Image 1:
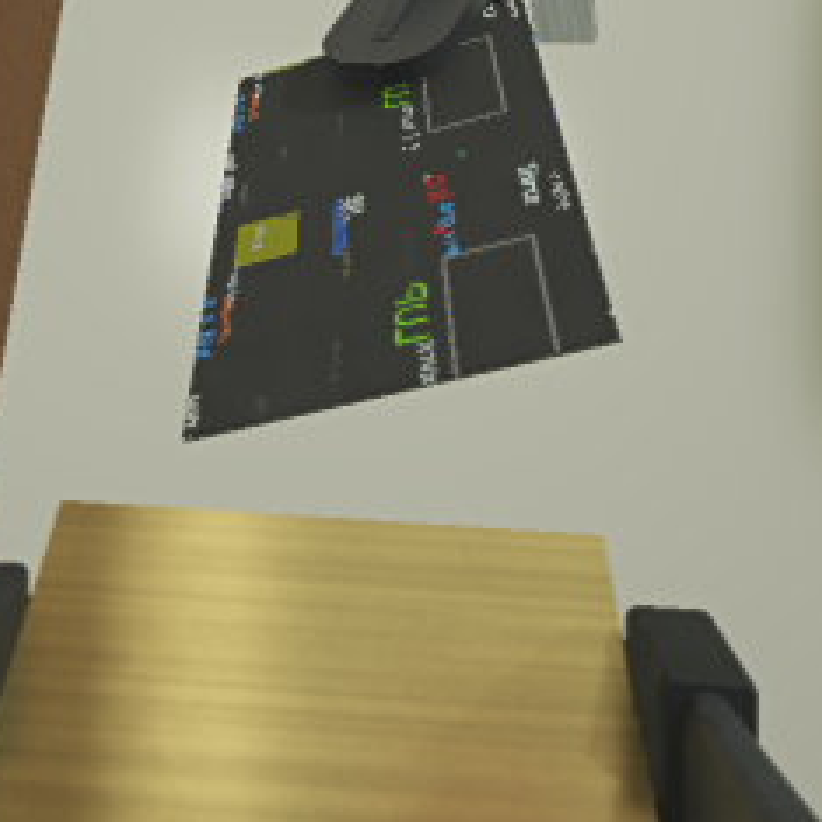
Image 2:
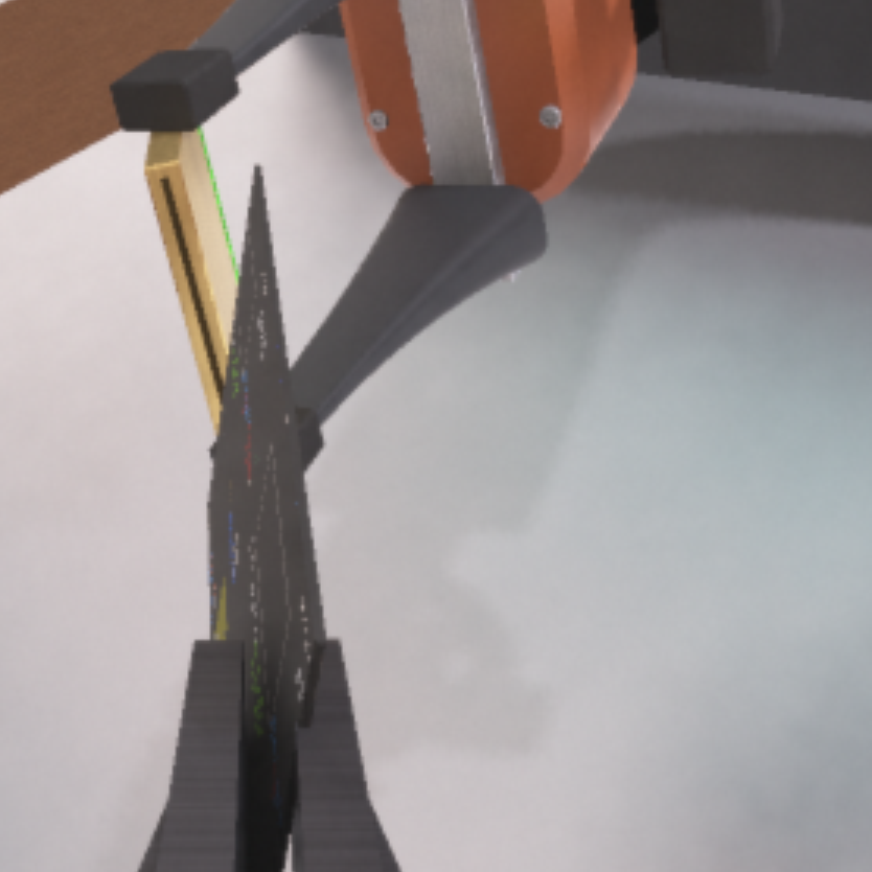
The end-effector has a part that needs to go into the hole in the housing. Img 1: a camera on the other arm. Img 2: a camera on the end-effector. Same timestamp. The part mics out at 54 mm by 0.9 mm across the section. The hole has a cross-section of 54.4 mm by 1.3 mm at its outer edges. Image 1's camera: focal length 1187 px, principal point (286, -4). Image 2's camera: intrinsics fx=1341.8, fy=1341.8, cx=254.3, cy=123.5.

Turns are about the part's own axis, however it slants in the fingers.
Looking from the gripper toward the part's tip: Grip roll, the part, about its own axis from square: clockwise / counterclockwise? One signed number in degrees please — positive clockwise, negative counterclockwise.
+8

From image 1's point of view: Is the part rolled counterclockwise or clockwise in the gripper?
counterclockwise

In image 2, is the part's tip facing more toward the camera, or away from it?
away

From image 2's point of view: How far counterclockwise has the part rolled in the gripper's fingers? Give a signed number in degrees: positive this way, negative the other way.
-8

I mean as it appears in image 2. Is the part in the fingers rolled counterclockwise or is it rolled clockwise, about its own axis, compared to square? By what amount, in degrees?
clockwise, 8°
